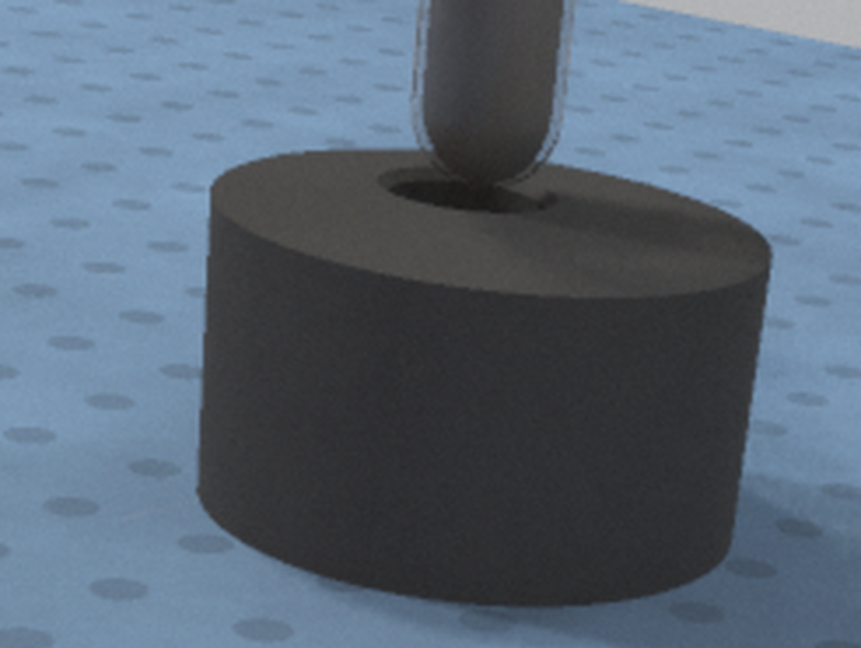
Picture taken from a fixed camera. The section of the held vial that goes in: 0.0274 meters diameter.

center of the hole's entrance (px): (467, 189)
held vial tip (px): (480, 185)
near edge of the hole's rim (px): (465, 208)
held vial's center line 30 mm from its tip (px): (495, 14)
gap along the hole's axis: 1.3 mm
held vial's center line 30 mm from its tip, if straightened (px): (495, 14)
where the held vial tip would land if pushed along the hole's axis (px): (479, 192)
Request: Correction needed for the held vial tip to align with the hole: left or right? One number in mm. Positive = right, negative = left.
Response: -2.2
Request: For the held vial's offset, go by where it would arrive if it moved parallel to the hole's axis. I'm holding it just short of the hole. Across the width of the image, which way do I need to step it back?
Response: To the left.
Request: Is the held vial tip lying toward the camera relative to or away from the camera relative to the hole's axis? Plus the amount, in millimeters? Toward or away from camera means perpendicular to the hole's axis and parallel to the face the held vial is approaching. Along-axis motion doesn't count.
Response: Unclear from this view: probably between 3.0 mm toward and 9.0 mm away. A closer look or another angle would help.
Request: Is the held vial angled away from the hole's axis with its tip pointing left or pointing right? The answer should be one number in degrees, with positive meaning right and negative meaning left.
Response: 0
